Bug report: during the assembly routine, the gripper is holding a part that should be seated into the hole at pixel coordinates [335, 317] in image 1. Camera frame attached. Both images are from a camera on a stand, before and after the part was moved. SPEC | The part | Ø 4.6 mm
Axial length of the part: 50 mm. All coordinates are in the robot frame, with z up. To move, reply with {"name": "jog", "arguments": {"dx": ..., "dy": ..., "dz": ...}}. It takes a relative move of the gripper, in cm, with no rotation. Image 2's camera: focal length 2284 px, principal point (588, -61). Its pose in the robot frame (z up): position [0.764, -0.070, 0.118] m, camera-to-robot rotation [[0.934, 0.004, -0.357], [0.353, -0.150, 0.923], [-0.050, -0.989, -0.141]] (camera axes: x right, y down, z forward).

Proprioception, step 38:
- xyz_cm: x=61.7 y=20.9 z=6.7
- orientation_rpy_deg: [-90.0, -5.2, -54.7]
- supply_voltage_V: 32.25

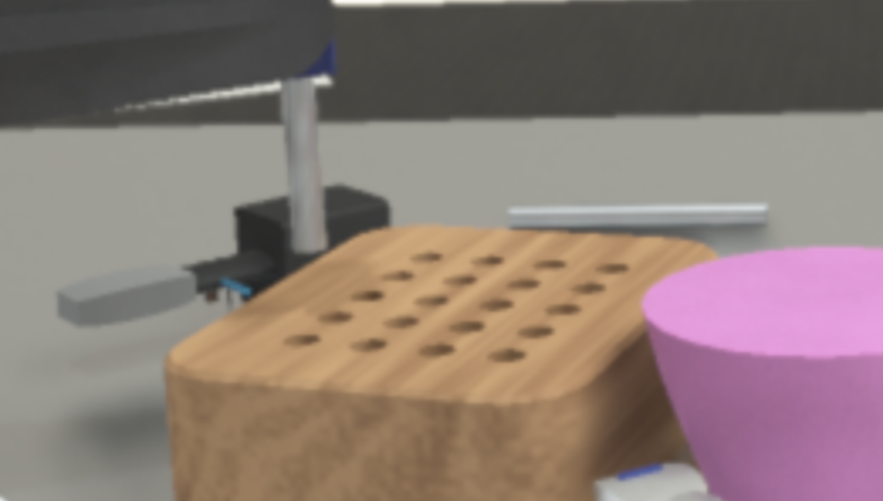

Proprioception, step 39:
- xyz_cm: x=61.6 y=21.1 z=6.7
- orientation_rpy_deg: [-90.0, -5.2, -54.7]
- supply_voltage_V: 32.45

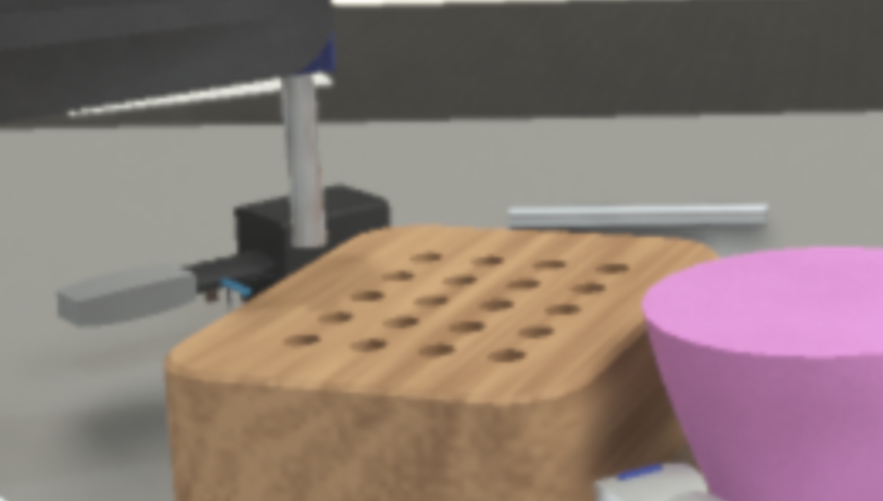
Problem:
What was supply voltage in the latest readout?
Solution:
32.45 V
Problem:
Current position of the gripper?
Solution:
x=61.6 y=21.1 z=6.7
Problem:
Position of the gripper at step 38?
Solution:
x=61.7 y=20.9 z=6.7
